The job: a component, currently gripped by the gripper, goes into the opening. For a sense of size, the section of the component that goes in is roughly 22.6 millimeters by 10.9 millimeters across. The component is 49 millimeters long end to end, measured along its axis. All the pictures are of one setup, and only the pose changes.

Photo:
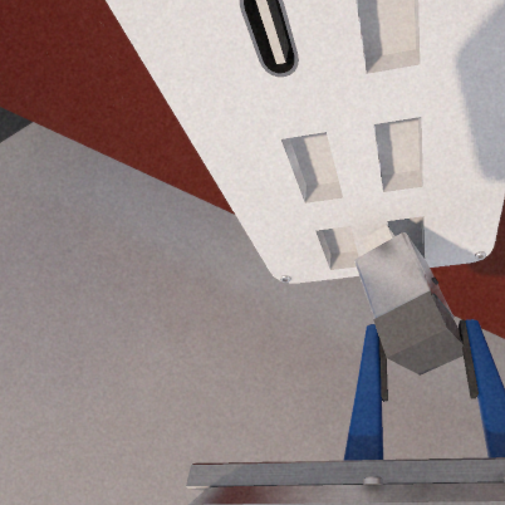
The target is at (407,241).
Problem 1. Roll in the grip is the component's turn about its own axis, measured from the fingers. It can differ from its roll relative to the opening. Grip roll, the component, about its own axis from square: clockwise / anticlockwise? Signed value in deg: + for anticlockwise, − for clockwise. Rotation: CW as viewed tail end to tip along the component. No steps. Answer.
22

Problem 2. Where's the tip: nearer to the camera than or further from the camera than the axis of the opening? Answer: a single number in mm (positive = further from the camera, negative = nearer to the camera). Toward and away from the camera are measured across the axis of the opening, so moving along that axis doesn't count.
-3

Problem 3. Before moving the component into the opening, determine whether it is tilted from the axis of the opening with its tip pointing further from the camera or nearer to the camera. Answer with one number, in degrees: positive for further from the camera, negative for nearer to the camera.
-5

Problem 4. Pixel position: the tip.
(385,244)

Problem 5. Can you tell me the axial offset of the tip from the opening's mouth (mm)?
3

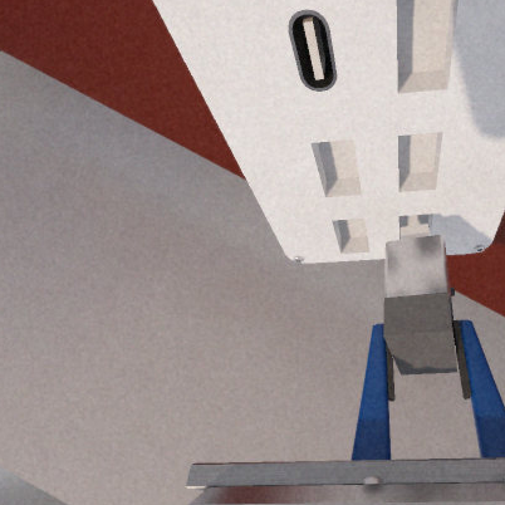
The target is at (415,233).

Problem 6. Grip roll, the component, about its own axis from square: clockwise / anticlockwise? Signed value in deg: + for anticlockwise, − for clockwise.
9

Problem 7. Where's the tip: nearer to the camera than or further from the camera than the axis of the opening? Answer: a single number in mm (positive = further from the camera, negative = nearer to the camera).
-9

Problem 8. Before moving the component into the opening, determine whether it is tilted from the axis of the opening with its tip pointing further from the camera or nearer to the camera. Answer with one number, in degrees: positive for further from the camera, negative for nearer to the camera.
7

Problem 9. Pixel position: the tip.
(417,243)

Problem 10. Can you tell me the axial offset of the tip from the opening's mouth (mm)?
12

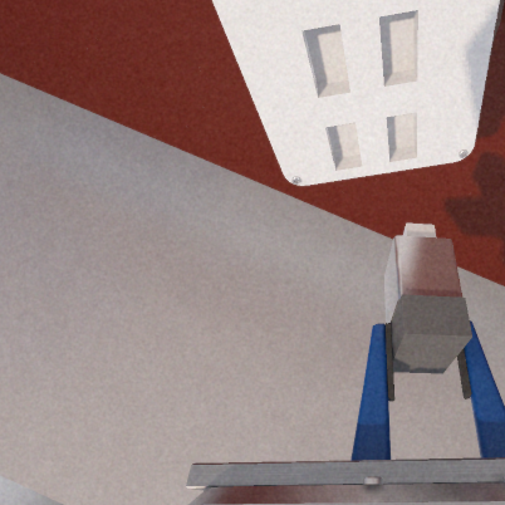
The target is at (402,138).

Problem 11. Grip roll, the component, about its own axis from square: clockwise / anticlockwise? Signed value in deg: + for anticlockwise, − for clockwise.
-11

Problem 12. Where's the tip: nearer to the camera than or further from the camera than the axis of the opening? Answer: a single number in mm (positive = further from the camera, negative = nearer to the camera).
3

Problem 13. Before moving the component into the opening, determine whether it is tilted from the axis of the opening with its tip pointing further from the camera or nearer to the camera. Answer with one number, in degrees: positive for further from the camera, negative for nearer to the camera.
4

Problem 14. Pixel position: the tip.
(413,241)

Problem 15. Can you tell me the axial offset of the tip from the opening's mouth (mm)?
59

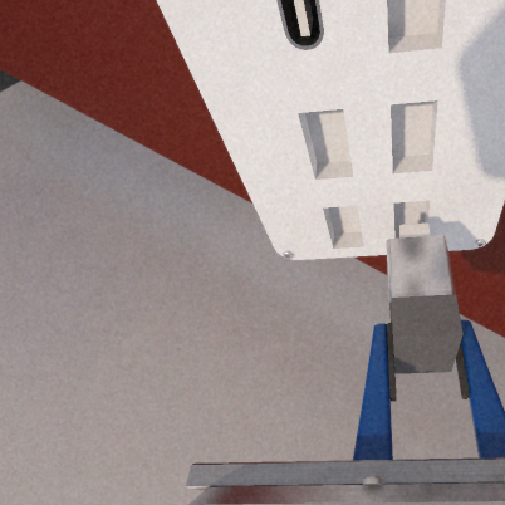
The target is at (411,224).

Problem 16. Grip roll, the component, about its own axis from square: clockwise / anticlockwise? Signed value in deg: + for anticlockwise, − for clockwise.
0

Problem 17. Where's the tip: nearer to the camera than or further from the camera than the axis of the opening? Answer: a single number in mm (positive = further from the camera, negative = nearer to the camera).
0

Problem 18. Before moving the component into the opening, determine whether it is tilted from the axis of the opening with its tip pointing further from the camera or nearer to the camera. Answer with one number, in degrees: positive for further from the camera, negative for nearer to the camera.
0

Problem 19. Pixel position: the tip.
(413,242)

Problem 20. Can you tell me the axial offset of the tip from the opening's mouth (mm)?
10

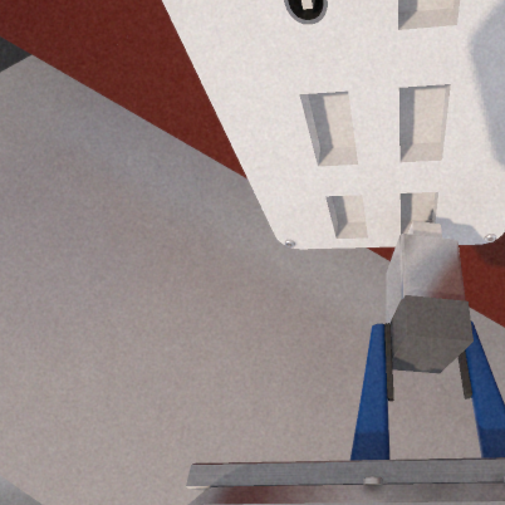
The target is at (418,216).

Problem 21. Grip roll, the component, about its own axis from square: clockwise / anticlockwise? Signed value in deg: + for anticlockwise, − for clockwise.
-13

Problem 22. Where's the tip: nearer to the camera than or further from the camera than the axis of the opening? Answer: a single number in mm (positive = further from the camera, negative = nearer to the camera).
5

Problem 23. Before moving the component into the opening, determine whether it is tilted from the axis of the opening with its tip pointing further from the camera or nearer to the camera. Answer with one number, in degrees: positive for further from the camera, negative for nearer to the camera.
0

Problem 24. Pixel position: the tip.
(418,239)

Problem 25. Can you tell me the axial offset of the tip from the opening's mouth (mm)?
8

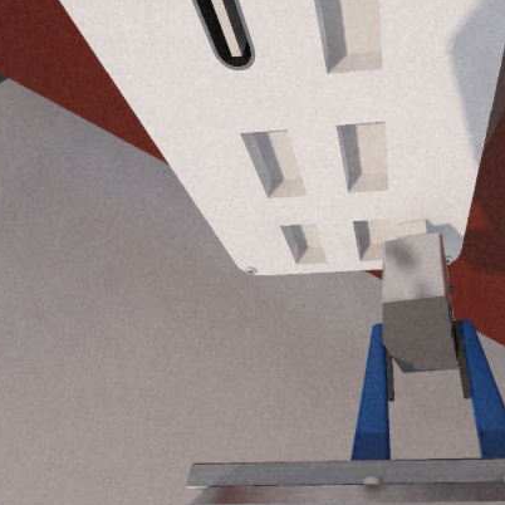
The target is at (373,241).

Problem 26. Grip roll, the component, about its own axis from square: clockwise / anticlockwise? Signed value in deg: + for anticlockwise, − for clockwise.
11

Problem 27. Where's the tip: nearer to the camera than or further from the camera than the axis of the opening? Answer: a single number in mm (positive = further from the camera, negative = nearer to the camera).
-1

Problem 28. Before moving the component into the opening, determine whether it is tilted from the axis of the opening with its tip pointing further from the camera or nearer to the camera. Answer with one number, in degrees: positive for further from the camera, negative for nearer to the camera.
-2

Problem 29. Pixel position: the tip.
(415,239)

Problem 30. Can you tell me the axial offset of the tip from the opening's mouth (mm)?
1

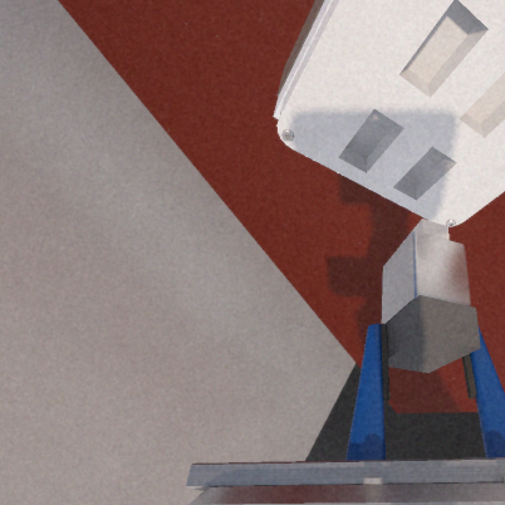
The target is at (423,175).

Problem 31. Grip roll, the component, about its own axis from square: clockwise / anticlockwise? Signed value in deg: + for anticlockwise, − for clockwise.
-26

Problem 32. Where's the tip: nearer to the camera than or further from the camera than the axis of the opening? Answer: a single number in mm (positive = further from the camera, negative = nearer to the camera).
5

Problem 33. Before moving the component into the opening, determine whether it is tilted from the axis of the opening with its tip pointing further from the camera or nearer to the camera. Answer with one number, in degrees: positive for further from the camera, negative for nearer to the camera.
-3

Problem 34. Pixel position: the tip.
(420,237)

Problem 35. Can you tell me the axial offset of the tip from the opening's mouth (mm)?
30

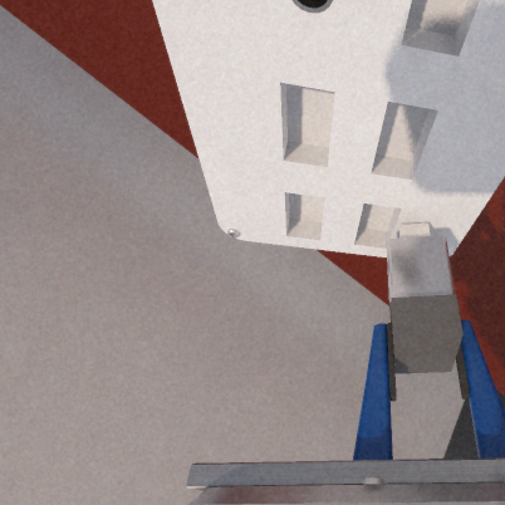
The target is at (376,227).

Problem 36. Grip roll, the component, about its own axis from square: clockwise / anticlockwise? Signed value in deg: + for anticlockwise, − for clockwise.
0

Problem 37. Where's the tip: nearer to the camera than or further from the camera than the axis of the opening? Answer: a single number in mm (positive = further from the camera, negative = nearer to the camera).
7

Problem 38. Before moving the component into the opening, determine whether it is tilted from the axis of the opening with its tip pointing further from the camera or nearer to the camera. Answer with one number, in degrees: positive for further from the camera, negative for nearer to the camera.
3

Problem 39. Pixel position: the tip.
(413,242)

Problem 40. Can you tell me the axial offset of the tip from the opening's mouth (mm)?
2
